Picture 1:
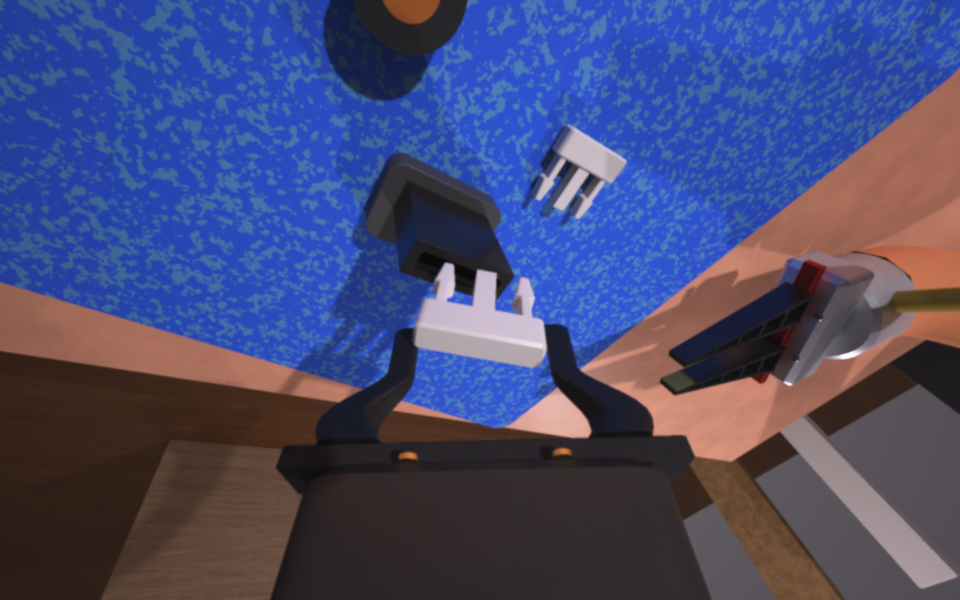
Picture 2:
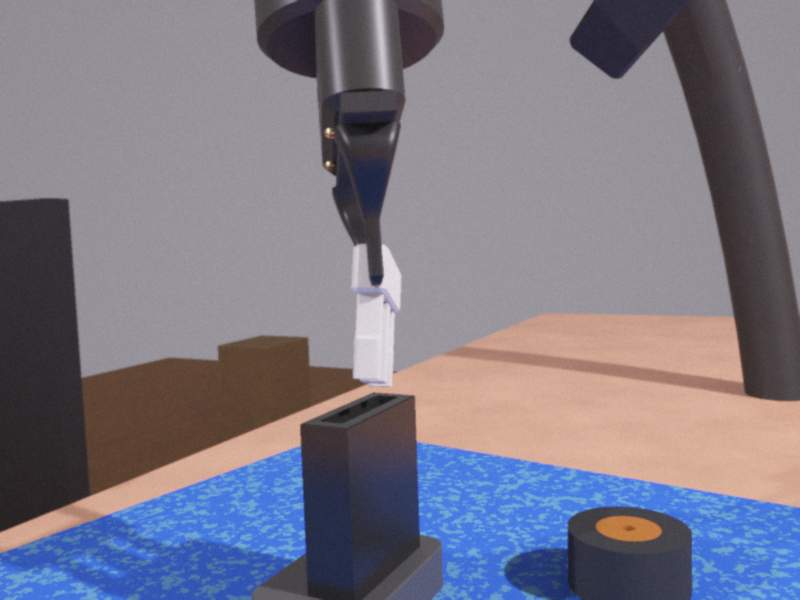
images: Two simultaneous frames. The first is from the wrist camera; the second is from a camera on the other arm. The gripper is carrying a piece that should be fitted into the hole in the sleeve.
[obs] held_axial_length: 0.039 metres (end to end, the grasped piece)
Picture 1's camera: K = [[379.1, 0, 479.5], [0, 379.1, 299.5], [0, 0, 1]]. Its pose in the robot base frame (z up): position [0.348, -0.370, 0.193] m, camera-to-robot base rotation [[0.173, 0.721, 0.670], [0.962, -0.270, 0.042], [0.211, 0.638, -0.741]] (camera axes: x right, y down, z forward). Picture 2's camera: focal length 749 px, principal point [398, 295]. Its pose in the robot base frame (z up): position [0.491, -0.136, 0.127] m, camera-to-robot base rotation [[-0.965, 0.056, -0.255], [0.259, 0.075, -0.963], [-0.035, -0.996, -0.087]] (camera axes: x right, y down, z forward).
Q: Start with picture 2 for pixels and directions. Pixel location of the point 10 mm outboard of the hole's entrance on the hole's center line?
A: [360, 377]
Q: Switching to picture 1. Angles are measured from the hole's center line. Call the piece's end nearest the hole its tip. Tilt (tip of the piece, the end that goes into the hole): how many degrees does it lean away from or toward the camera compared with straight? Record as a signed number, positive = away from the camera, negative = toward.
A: 9°
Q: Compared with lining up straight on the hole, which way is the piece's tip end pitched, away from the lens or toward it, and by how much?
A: Away from the lens, 9°
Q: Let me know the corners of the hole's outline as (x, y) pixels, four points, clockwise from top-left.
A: [422, 250], [502, 281], [492, 295], [412, 268]
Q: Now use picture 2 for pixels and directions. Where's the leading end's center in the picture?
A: [373, 382]
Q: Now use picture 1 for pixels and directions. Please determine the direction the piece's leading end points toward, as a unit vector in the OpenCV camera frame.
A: [0.06, -0.58, 0.81]
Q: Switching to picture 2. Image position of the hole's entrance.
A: [361, 408]
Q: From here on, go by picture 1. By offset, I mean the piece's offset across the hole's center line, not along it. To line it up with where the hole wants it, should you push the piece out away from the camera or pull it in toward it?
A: Push out
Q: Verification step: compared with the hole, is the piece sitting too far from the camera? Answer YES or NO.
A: NO
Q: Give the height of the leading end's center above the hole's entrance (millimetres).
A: 9.8
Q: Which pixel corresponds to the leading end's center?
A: [485, 278]
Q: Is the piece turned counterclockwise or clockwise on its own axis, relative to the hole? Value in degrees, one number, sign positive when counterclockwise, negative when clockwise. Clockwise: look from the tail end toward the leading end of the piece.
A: 21
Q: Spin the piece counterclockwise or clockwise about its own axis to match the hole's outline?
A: Clockwise
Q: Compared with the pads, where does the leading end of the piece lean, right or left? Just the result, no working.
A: Right
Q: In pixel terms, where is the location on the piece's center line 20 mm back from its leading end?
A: [482, 309]
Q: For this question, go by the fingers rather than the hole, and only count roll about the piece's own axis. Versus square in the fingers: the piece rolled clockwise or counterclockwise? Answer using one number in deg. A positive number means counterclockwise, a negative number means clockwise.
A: -12
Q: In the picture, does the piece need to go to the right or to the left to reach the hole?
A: It needs to go to the left.
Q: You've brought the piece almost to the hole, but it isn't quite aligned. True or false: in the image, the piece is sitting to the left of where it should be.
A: False
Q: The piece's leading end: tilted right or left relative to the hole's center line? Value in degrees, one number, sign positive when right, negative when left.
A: 14
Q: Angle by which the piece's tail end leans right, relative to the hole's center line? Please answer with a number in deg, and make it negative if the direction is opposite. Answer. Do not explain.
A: -14
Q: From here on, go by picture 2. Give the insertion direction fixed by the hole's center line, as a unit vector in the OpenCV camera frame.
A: [0.03, 1.00, 0.09]
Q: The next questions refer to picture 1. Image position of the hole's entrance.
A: [459, 274]
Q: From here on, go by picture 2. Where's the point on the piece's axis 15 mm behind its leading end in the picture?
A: [375, 335]
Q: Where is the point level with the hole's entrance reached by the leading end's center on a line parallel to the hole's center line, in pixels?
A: [374, 413]
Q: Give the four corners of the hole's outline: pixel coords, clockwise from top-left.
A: [318, 421], [377, 394], [399, 396], [342, 423]
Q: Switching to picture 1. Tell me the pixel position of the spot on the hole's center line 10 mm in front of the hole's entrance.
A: [464, 289]
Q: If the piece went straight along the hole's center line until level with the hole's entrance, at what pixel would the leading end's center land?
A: [479, 264]
